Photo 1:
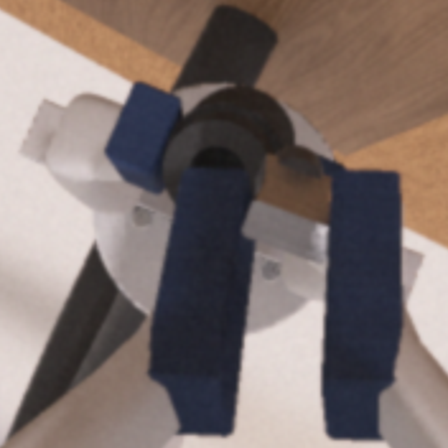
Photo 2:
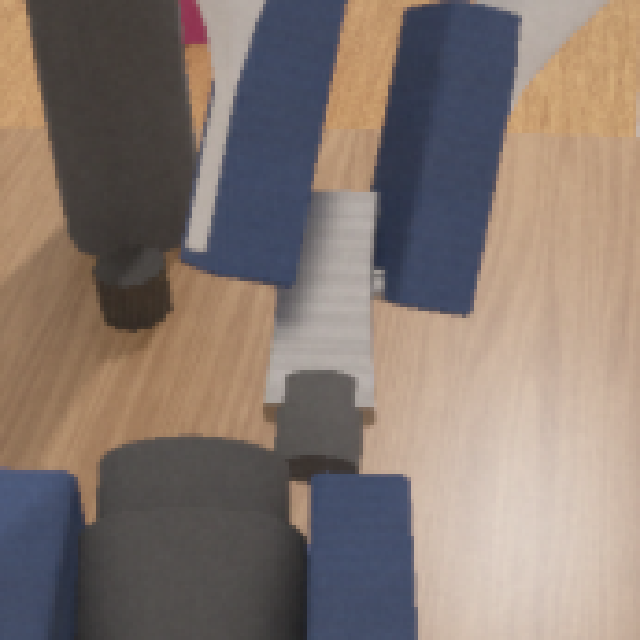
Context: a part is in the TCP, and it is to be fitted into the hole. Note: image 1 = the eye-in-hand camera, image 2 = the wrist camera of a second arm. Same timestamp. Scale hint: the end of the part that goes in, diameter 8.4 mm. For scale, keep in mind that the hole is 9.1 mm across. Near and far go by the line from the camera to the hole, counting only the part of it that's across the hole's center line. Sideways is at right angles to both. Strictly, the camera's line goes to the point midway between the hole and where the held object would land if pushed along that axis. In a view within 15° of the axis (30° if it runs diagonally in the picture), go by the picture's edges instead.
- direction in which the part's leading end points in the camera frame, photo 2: [-0.04, 0.89, -0.45]
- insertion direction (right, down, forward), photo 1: [0.01, -0.15, 0.99]
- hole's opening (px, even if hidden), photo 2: (193, 468)
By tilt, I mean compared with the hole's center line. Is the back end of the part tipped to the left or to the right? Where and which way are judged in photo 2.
right
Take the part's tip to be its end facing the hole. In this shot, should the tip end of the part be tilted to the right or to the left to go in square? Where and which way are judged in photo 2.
It should be tilted to the right.
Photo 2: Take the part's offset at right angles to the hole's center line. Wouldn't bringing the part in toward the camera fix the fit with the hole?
Yes
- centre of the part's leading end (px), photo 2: (317, 470)
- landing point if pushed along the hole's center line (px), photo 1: (296, 168)
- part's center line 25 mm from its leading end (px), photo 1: (289, 220)
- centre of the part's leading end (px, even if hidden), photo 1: (295, 171)
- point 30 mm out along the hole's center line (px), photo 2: (199, 185)
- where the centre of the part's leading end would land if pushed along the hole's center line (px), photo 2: (317, 487)
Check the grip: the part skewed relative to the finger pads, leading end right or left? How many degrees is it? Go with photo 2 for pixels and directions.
left, 4°
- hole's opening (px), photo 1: (216, 174)
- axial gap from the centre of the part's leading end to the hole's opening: 2 mm
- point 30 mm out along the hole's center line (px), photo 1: (175, 234)
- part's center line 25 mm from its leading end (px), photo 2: (326, 243)
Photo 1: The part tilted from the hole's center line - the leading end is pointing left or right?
left
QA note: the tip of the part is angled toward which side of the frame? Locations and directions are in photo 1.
Left
